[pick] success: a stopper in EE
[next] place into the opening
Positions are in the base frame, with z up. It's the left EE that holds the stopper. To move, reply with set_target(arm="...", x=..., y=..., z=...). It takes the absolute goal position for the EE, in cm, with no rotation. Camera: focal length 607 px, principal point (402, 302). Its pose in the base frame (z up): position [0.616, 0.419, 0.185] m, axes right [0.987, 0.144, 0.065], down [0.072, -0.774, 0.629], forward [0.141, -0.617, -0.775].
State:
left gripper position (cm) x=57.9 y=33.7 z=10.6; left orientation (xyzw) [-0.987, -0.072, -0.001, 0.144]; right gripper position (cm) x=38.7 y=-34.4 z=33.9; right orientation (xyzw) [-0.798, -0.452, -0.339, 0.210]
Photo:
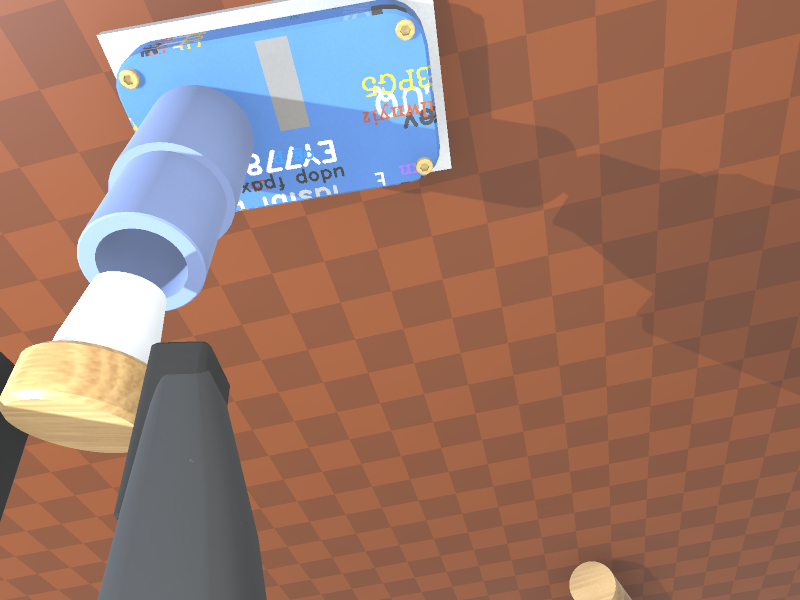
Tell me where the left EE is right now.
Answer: x=57.9 y=33.7 z=10.6

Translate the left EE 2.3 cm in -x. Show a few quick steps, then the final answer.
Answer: Now at x=57.9 y=33.7 z=10.6
Move by x=-2.3 y=0.0 z=0.0
x: 57.9 - 2.3 = 55.6
y: 33.7 + 0.0 = 33.7
z: 10.6 + 0.0 = 10.6
=> set_target(arm="left", x=55.6, y=33.7, z=10.6)
